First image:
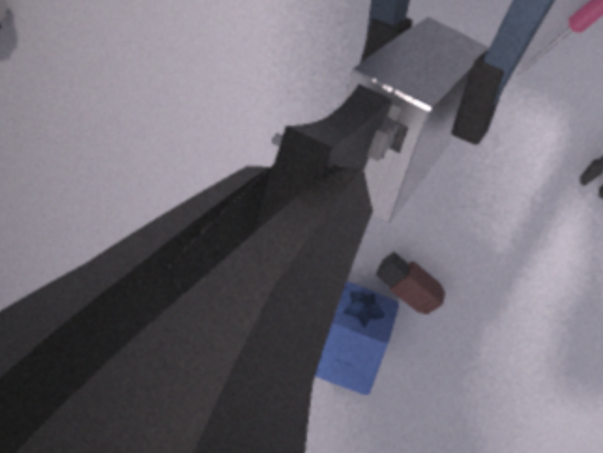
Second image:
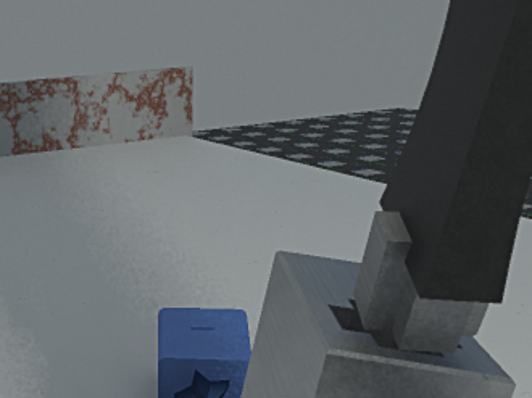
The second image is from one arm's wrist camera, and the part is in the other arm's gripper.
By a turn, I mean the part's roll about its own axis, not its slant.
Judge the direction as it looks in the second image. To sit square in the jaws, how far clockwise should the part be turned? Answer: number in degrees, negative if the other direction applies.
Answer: -27

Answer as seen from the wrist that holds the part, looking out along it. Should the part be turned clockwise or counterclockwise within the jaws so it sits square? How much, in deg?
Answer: counterclockwise, 27°
